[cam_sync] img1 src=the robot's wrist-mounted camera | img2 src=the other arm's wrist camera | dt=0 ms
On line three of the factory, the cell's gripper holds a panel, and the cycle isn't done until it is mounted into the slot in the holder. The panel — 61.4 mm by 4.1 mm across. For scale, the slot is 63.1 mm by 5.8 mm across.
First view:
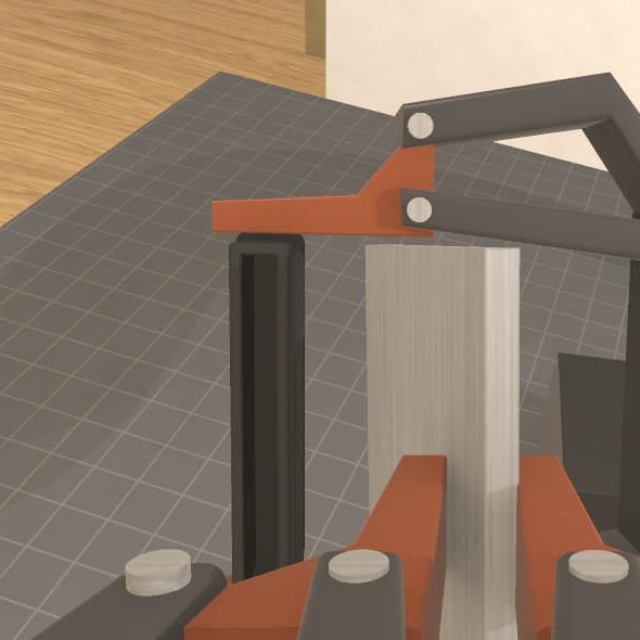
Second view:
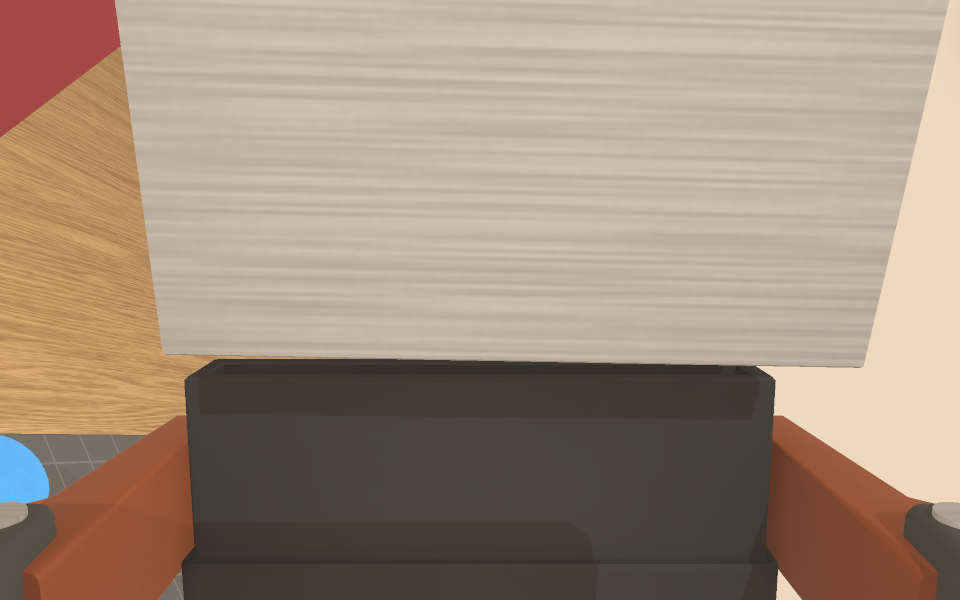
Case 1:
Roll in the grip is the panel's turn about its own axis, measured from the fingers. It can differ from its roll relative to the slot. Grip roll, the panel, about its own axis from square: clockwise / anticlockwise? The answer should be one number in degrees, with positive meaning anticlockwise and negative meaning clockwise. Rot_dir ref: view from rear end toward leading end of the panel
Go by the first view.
1
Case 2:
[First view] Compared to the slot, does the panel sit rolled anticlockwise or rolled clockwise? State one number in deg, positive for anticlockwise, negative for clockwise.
1
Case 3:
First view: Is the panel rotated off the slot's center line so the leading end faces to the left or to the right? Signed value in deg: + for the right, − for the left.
-12
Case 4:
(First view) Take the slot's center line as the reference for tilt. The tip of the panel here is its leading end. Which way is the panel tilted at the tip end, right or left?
Left
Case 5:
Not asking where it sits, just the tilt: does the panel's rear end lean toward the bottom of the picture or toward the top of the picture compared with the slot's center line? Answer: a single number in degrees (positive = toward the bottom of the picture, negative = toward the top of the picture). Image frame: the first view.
-1
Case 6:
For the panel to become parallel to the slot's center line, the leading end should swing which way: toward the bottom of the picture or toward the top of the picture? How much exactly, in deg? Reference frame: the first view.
1° up
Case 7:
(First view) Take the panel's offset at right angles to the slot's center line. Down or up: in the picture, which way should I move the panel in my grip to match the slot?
down
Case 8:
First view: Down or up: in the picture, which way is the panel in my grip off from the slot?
up
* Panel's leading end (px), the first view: [379, 425]
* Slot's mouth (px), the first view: [259, 437]
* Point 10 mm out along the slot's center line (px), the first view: [253, 454]
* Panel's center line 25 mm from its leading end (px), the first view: [425, 464]
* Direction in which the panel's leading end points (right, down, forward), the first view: [-0.40, -0.09, 0.91]
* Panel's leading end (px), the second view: [515, 352]
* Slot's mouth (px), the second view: [480, 367]
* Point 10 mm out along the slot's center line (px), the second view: [480, 284]
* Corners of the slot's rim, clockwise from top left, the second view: [206, 373], [223, 362], [736, 362], [753, 373]
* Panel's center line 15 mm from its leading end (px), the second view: [524, 188]
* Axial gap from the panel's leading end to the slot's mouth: 6.3 mm
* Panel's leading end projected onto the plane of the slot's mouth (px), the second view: [515, 420]
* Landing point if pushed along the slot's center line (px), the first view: [377, 416]
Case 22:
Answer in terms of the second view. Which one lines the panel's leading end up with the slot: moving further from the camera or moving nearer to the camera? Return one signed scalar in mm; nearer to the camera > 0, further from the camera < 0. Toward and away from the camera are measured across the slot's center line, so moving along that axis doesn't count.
-20.0
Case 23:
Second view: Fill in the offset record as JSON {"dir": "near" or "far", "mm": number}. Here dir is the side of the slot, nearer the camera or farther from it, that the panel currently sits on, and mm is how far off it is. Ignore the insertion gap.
{"dir": "near", "mm": 20.0}
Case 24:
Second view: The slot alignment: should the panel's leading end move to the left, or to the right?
Left
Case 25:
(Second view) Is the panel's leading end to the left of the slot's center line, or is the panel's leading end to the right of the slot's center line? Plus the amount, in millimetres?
3.7 mm right
